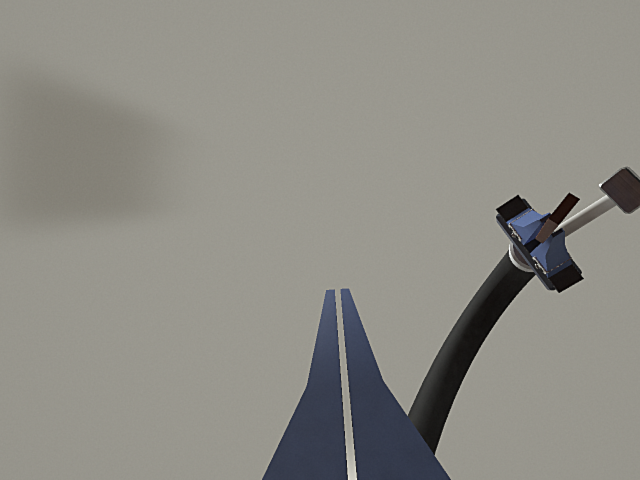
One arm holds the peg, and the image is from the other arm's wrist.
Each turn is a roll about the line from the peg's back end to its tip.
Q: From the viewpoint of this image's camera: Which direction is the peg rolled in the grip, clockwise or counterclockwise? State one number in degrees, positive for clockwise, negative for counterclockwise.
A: -19
